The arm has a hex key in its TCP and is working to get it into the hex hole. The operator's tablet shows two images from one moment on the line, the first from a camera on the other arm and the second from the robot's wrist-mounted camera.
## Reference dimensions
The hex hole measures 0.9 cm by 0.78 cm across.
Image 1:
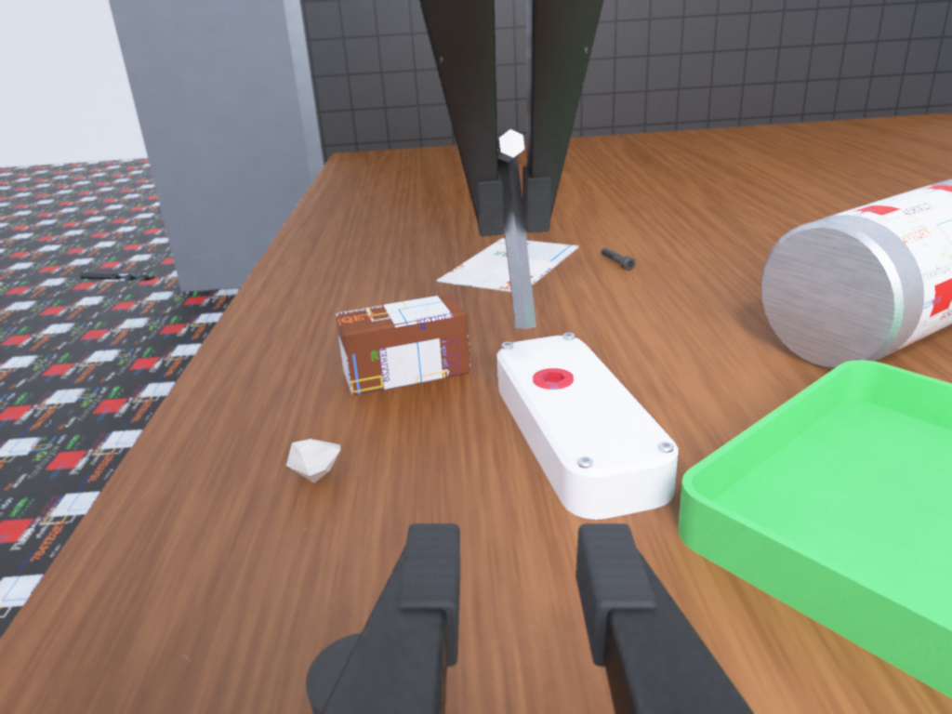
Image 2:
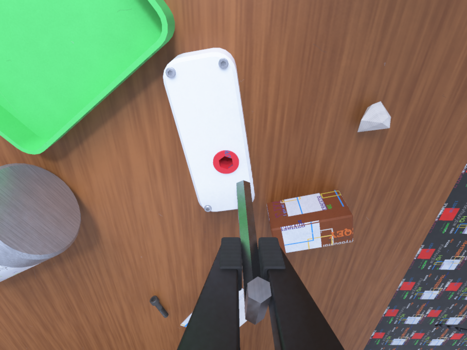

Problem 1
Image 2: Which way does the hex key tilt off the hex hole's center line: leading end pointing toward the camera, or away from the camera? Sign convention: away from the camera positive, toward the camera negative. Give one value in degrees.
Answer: -15.7
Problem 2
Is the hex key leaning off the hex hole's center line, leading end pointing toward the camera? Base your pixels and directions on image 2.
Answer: yes
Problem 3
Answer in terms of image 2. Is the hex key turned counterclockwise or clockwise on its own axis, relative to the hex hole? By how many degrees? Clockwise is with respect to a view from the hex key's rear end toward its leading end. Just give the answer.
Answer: clockwise, 9.2 deg
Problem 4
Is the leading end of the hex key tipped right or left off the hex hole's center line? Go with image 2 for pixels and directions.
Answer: left
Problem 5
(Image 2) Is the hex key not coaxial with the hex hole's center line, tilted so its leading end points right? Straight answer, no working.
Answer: no
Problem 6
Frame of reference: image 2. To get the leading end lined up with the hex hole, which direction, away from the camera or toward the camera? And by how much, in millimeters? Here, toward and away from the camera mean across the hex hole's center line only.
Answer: toward, 2 mm
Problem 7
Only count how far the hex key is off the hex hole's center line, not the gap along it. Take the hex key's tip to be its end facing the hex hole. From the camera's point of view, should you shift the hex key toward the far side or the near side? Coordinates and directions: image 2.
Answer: The near side
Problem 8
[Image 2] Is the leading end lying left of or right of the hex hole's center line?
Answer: right
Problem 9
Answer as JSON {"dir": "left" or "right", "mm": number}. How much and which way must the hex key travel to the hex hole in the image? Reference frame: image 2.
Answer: {"dir": "left", "mm": 9}
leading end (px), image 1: (525, 327)
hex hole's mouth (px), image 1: (553, 377)
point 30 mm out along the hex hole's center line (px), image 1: (552, 300)
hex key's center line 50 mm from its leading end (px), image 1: (509, 184)
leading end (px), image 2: (243, 184)
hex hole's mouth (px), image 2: (225, 162)
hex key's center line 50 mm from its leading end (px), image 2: (251, 279)
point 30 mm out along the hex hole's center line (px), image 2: (224, 193)
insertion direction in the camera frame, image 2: [0.00, -0.53, 0.85]
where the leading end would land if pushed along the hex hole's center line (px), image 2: (242, 165)
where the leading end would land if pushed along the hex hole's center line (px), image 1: (526, 376)
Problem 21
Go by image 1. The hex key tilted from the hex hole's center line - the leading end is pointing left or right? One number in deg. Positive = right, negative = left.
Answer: 5.1
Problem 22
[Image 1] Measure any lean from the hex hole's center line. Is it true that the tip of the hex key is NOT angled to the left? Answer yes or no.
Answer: yes
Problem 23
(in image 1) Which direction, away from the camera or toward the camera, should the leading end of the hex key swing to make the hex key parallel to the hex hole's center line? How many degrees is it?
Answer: away, 15.2 deg
